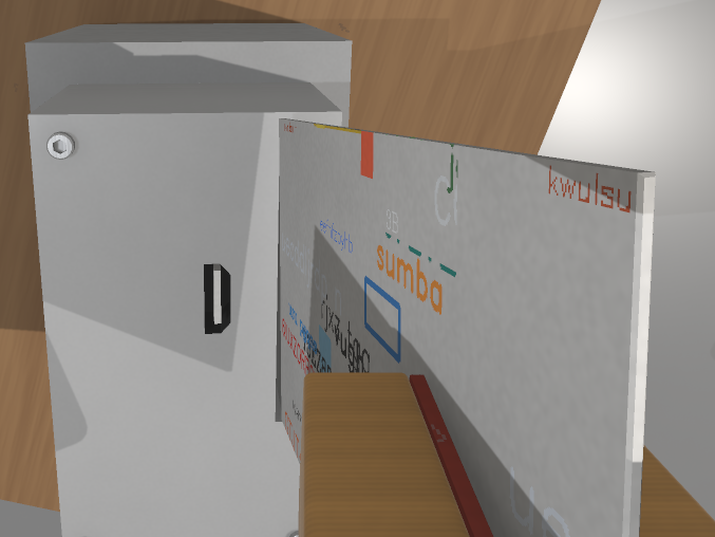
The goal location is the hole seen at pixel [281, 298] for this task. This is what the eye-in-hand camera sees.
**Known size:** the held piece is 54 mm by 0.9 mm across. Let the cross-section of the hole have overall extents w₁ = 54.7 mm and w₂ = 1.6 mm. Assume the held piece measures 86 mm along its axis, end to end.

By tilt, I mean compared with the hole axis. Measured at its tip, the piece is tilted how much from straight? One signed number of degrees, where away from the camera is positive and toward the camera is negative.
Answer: +8°
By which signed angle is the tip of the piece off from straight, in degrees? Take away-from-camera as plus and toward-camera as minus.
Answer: +8°
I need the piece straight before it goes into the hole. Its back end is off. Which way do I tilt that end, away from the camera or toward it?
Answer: Away from the camera.
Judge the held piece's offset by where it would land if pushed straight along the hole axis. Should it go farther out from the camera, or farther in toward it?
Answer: Farther out from the camera, 9.2 mm.
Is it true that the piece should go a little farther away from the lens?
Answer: Yes
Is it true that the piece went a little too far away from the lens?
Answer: No
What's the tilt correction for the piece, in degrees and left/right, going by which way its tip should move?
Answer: 7° right
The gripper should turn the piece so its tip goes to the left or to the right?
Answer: So the tip goes to the right.
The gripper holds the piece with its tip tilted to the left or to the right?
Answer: The tip is tilted to the left.
